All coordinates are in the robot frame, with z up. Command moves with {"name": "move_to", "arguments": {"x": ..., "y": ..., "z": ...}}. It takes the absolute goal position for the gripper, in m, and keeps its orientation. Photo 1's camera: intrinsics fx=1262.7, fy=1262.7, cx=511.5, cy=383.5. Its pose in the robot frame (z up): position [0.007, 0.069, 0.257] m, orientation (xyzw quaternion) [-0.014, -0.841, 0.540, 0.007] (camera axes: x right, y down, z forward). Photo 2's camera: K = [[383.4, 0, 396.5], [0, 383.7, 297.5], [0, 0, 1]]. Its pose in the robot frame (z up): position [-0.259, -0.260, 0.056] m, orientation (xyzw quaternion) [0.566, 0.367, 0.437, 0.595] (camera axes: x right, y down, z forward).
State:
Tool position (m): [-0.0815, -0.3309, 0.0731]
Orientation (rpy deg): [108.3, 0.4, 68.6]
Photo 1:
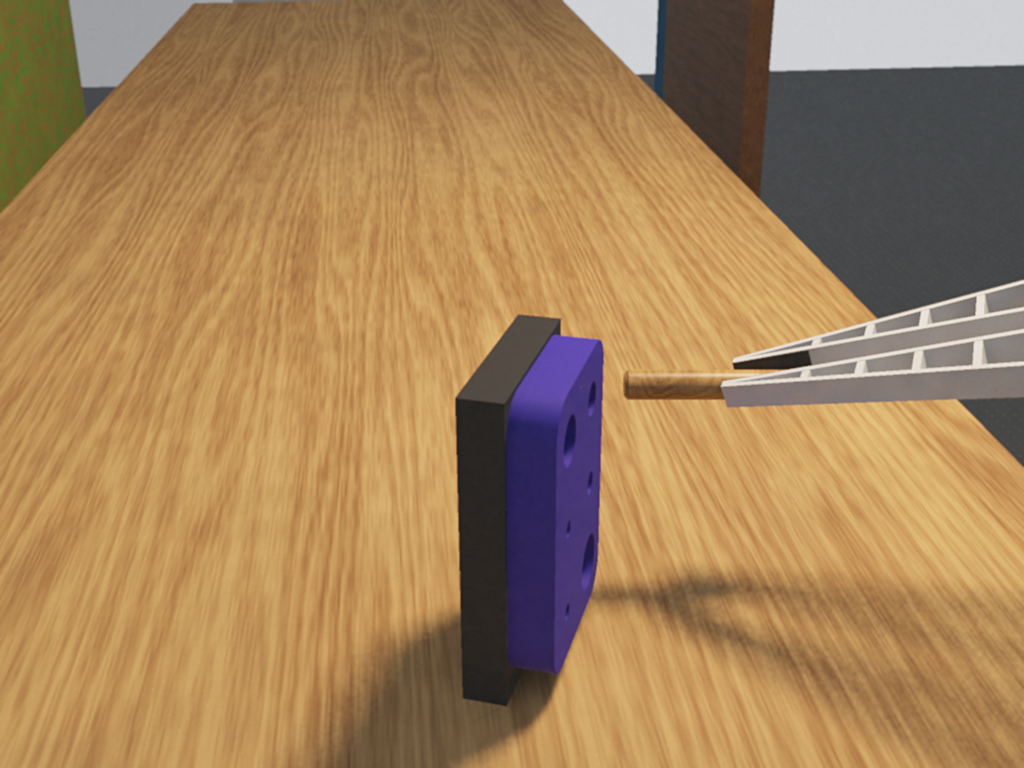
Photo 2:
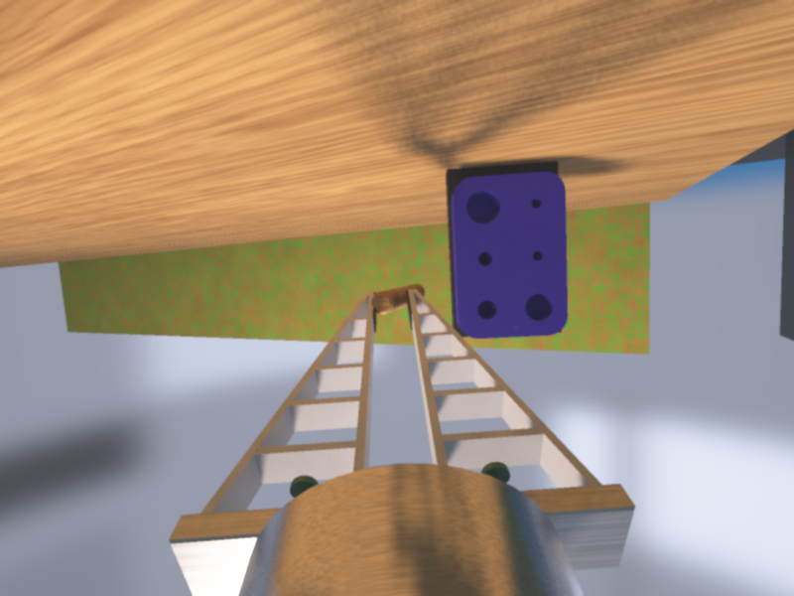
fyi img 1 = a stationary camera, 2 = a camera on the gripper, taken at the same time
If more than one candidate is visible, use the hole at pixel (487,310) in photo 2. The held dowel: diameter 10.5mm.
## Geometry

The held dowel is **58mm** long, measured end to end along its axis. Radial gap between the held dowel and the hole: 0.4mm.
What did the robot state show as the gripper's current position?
[-0.0815, -0.3309, 0.0731]
